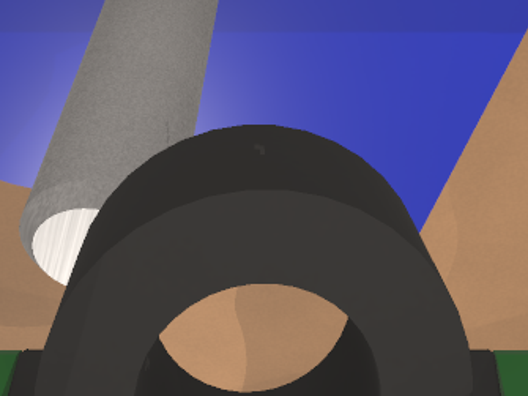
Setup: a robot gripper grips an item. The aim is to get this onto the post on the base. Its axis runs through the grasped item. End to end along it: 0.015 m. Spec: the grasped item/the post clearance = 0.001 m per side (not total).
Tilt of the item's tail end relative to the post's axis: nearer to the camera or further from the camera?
nearer

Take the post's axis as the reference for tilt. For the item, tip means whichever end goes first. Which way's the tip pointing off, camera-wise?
Away from the camera.

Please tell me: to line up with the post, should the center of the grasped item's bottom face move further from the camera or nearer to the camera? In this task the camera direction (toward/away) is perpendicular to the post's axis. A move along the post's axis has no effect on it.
further

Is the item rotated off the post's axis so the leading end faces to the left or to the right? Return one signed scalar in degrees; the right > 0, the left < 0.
-1.2
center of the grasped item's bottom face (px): [252, 296]
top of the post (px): [92, 251]
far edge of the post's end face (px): [88, 291]
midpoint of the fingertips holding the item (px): [258, 364]
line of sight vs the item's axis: 28.1°
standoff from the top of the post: 0.009 m
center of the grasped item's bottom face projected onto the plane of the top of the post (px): [258, 220]
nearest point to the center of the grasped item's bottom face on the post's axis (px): [71, 329]
